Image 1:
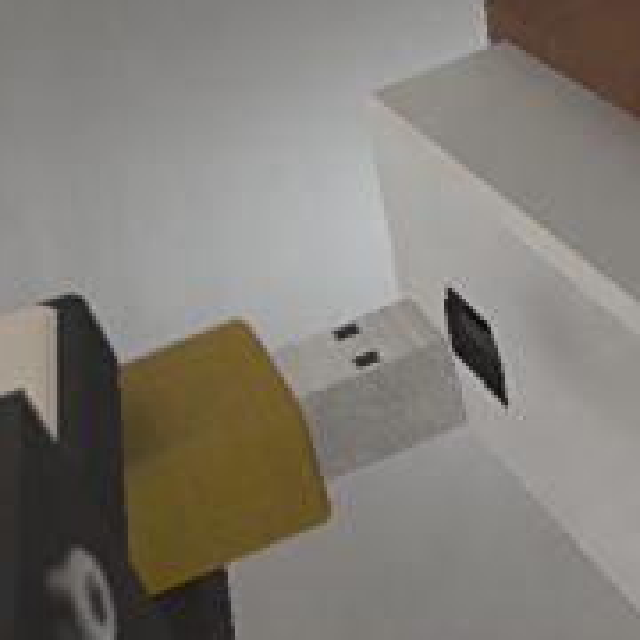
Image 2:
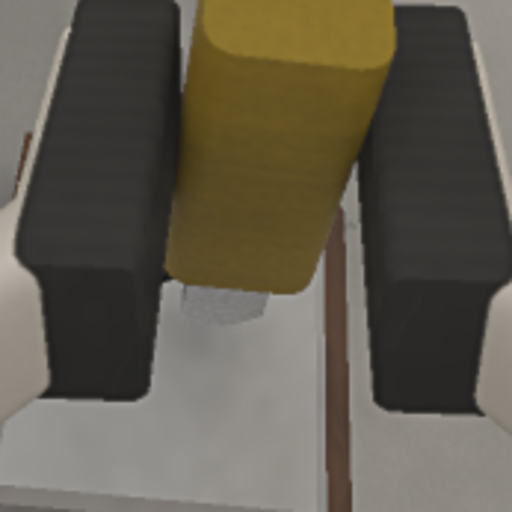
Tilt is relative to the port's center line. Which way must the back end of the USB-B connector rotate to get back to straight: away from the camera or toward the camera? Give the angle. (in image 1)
Toward the camera, 4°
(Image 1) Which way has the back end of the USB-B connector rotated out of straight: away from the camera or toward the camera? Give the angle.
Away from the camera, 4°
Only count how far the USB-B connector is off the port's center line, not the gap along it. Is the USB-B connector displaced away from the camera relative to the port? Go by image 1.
No
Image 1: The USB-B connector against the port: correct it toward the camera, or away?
away
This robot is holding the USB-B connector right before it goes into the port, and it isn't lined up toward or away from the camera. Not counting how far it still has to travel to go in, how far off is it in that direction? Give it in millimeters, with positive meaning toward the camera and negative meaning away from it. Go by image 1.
+8 mm
